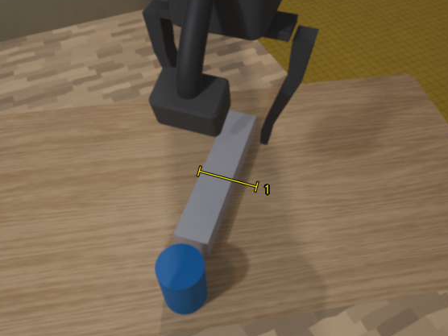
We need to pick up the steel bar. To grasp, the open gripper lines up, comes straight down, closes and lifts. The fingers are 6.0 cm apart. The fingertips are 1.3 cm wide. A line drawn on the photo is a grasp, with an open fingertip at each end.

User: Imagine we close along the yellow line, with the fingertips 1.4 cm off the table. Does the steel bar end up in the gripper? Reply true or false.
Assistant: true
